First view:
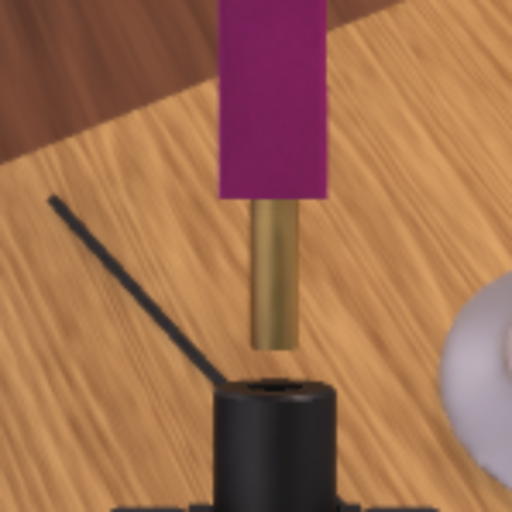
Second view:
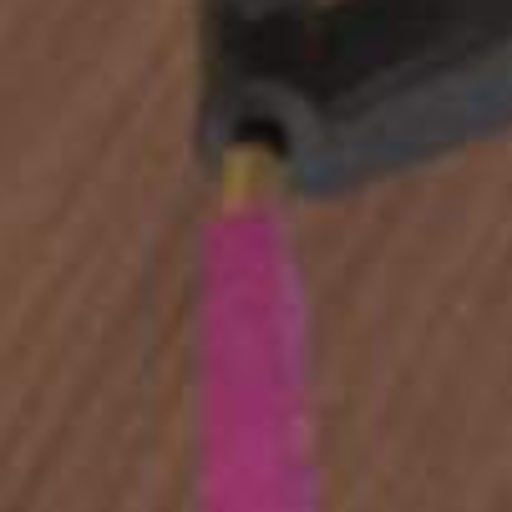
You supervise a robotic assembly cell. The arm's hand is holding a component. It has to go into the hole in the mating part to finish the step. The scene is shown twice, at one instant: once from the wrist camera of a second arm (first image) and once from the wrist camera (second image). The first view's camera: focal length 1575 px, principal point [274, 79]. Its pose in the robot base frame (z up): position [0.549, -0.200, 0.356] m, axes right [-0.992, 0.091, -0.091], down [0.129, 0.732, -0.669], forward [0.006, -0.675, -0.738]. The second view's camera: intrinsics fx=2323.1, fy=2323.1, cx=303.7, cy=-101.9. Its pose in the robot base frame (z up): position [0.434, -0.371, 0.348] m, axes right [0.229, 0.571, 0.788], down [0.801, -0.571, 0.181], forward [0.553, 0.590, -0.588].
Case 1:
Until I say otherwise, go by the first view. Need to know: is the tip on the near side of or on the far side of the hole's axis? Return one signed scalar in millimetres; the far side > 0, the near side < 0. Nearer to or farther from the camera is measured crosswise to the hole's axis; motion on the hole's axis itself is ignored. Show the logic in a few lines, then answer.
The first view: tip at [274, 348], hole at [274, 386]
The second view: tip at [251, 165], hole at [261, 141]
Let g be the gap along the axis, d the offset away from the first view's camera, and s the offset to the right in the first view
s ≈ 0.0 mm
In the first view it looks 3.3 mm out along the axis: 0.99 g + 0.15 d = 3.3
In the second view it looks -0.9 mm across the axis (right is positive): -0.97 d - 0.23 s = -0.9
Solving: g = 3.2 mm, d = 0.9 mm
Answer: 0.9
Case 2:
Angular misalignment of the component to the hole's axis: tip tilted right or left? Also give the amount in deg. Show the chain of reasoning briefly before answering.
Tip at [274, 348]
20 mm back along its center line: [273, 118]
If it were straight, that would be at [274, 118]
The difference has a component of 1.5 px left
At about 11.4 px/mm, that's 1.5 / 11.4 = 0.1 mm
Its tail end leans asin(0.1 / 20) = 0° that way
Answer: 0 degrees
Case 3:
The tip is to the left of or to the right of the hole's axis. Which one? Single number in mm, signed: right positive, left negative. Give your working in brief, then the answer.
Tip at [274, 348], hole at [274, 386]
Gap along the axis ≈ 3.2 mm
Pushed straight in, it lands at [274, 385]
Its miss has a component of 0.3 px left
Scale that way ≈ 11.53 px/mm
Offset = 0.3 / 11.53 = 0.0 mm
Answer: 0.0
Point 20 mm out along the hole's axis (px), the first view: [274, 155]
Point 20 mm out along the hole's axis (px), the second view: [266, 288]
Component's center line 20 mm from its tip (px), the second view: [255, 319]
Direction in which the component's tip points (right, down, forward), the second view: [-0.03, -0.45, 0.89]
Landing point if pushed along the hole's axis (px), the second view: [251, 144]
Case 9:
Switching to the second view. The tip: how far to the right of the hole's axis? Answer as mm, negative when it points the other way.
-0.9
